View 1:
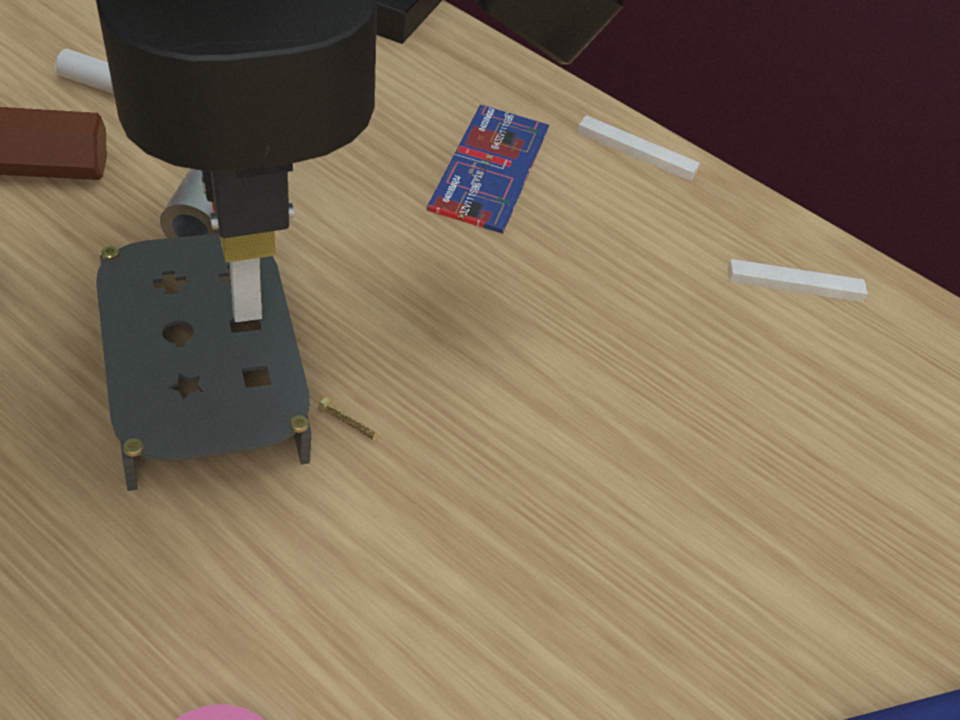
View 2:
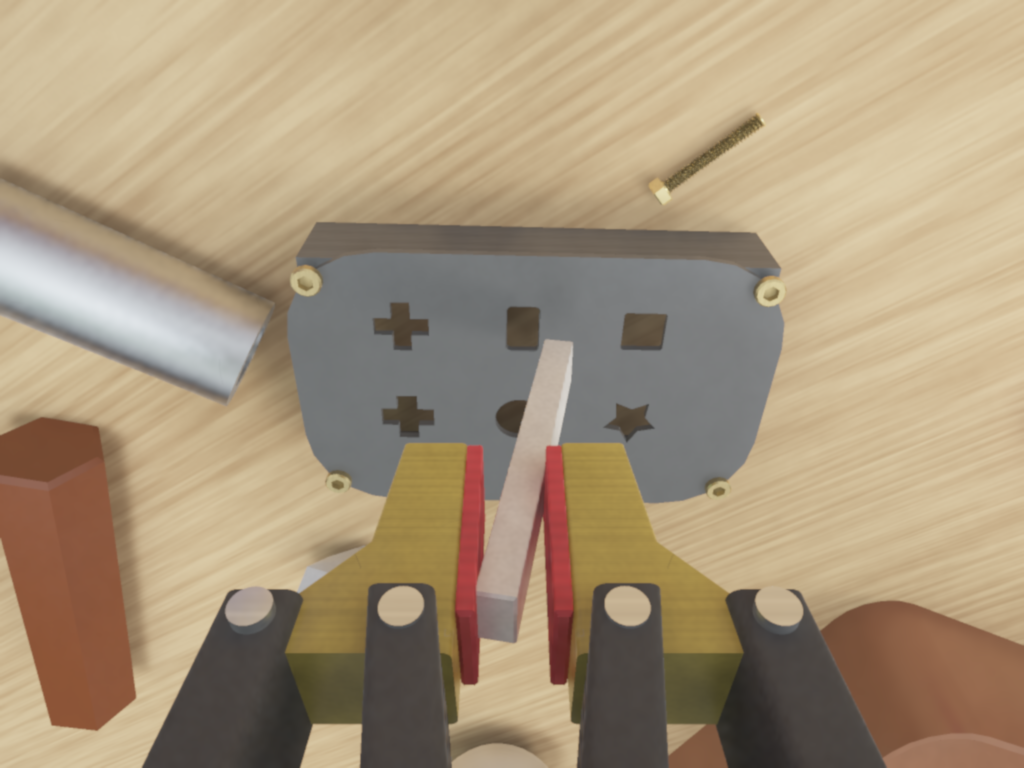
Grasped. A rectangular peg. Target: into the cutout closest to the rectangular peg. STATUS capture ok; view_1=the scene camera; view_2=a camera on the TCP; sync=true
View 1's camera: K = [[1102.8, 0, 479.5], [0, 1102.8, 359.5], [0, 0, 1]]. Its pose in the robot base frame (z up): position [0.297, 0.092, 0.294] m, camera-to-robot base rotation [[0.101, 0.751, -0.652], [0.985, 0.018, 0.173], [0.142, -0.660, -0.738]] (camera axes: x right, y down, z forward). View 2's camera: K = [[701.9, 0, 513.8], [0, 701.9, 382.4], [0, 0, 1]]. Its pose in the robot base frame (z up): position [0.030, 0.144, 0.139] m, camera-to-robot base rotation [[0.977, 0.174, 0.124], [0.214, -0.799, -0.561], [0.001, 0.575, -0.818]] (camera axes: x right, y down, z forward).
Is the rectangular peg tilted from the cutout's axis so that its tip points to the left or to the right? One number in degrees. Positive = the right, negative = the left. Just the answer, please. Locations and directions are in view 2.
10

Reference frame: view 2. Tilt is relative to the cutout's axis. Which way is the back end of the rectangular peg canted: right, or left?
It's canted left.

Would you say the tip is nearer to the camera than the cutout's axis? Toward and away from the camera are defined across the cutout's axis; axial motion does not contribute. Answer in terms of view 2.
No

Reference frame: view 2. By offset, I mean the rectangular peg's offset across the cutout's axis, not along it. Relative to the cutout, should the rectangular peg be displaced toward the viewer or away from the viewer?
Toward the viewer

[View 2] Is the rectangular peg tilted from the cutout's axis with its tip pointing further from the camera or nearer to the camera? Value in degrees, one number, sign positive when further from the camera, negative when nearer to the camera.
1

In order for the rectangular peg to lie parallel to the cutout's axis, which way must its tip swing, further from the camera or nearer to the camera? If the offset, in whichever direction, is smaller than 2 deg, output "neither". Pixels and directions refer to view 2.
neither

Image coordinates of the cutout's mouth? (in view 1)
(245, 324)

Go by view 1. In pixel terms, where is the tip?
(247, 316)

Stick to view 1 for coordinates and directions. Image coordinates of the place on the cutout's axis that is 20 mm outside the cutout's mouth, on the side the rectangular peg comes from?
(244, 280)

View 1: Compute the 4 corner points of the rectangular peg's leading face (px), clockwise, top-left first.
(232, 314), (259, 310), (262, 319), (235, 322)

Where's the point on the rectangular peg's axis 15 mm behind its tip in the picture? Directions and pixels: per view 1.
(245, 277)

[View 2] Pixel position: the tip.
(558, 359)

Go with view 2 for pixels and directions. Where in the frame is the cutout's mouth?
(522, 329)

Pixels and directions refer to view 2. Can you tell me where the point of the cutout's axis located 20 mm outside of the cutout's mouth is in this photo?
(524, 392)

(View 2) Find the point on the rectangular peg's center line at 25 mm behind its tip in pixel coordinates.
(536, 451)

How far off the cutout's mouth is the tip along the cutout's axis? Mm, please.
10.0 mm

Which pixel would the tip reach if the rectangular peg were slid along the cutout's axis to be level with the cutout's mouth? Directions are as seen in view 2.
(555, 330)

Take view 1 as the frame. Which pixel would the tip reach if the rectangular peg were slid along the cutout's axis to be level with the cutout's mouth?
(247, 338)

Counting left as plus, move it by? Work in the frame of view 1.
0.8 mm

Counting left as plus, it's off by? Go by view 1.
-0.8 mm
